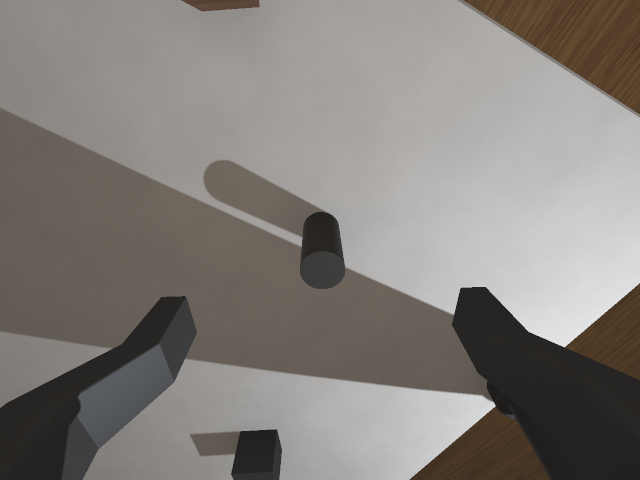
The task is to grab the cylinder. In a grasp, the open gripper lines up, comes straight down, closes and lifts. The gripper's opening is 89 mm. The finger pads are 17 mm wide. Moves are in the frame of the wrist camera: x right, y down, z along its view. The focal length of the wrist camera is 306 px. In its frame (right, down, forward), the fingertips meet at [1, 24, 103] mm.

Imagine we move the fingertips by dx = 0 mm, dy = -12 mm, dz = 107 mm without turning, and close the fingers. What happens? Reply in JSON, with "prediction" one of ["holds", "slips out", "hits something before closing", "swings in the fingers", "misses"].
{"prediction": "holds"}

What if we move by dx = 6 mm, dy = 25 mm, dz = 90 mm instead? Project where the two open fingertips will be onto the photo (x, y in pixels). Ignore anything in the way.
[261, 319] and [401, 315]

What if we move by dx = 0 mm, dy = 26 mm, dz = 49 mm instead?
[233, 343] and [412, 337]
